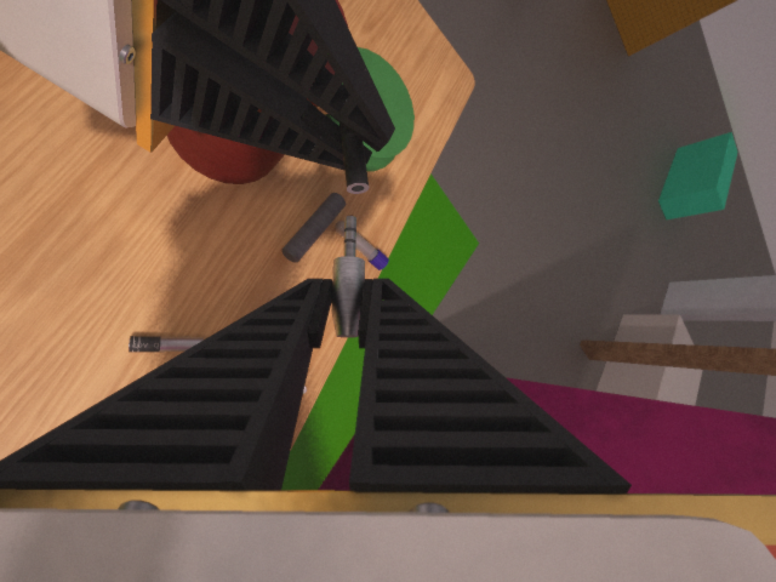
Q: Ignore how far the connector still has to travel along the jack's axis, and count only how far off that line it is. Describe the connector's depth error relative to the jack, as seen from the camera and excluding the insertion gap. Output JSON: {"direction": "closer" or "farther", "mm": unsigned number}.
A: {"direction": "farther", "mm": 2}
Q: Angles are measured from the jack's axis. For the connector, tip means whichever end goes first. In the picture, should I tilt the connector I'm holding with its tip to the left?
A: Yes
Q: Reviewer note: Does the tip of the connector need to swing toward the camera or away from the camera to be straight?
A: The tip needs to swing 2.5° toward the camera.
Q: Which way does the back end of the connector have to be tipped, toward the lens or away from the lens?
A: Away from the lens
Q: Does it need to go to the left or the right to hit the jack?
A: right
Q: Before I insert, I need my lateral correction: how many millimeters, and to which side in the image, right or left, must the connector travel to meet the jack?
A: 3 mm, right
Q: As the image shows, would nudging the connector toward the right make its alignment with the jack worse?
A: No
